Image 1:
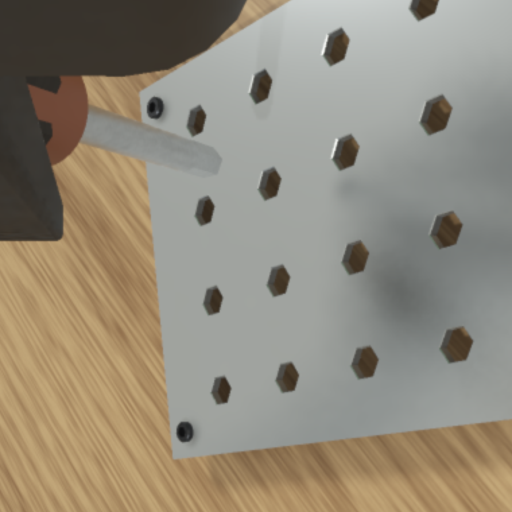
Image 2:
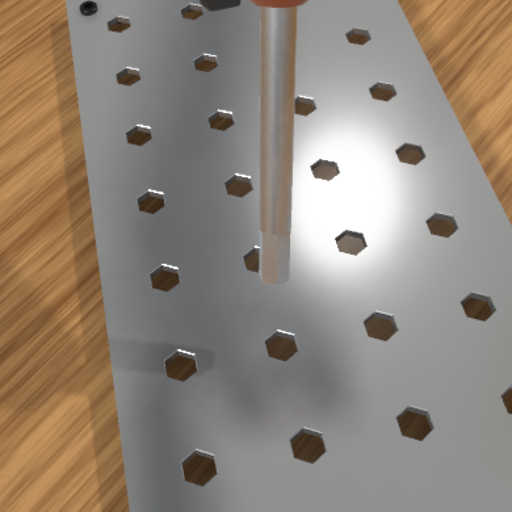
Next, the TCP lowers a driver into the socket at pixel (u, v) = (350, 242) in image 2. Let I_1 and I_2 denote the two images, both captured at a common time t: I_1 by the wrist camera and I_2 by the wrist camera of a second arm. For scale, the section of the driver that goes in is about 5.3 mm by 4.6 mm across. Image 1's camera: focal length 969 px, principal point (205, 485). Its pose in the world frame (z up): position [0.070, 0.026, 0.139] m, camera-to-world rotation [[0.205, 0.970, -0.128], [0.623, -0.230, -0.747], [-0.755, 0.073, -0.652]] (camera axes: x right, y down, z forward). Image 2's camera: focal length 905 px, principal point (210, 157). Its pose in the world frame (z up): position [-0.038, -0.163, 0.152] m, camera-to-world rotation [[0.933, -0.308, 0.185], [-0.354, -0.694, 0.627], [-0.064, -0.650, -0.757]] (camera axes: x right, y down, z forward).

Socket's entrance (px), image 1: (354, 257)
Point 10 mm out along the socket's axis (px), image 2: (353, 210)
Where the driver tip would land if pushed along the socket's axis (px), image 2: (274, 331)
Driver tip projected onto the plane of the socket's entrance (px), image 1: (279, 176)
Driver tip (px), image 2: (273, 278)
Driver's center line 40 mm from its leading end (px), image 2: (278, 50)
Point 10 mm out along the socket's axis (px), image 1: (315, 252)
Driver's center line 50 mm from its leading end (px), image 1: (44, 111)
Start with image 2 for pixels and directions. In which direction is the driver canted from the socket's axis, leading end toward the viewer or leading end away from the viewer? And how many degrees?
Toward, 24°
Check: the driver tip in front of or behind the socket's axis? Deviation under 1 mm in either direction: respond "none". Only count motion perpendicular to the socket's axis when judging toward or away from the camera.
In front
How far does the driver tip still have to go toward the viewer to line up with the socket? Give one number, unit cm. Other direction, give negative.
-2.1
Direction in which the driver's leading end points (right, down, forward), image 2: [0.02, 0.90, 0.44]
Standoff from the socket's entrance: 1.7 cm
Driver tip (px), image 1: (209, 163)
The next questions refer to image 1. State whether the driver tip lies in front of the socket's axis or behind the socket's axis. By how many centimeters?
Behind, 2.2 cm
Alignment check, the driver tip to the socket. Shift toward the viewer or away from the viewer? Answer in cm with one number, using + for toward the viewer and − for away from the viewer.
2.2
